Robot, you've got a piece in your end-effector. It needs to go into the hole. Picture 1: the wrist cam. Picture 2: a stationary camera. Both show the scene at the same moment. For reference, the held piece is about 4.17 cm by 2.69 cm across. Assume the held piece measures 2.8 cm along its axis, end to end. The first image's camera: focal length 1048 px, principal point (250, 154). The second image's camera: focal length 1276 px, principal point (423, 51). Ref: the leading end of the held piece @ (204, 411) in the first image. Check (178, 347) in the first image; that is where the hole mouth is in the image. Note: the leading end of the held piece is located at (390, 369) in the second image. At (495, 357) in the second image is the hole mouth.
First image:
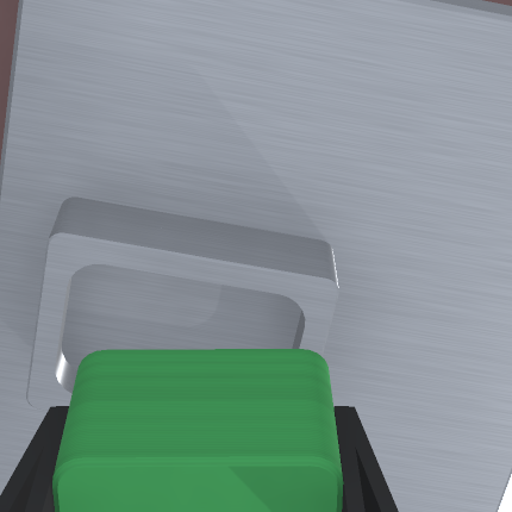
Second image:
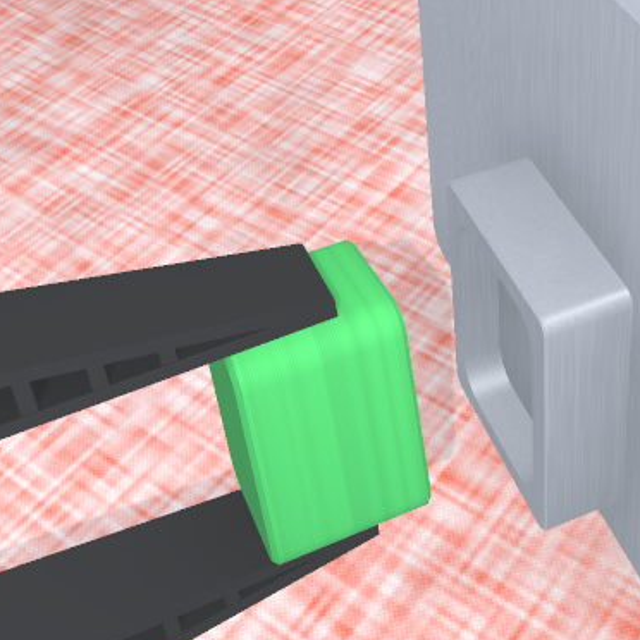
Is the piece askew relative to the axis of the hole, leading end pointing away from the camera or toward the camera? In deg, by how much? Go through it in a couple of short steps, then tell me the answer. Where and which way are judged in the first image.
If it were straight, the piece would be seen about 37° from end-on
It's seen about 39° from end-on
Its tail end leans 39 - 37 = 2° away from the camera, so its leading end points toward the camera
Final answer: 2° toward

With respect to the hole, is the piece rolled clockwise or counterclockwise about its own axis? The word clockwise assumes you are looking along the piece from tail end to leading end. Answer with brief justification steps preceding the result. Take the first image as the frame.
Across its leading end, its midline runs from (87, 412) to (321, 411)
Matched to the hole, that would run from (87, 394) to (319, 429)
So it's rolled about 11° counterclockwise
Final answer: Counterclockwise
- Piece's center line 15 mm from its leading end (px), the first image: (201, 473)
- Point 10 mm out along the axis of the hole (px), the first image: (175, 378)
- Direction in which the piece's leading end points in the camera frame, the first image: [-0.01, -0.42, 0.91]
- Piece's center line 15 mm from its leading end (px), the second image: (306, 400)
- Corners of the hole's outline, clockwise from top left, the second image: (456, 211), (531, 328), (533, 500), (465, 380)
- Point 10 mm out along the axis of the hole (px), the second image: (442, 376)
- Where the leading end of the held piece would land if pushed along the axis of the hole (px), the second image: (492, 333)
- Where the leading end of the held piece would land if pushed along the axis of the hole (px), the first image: (208, 348)
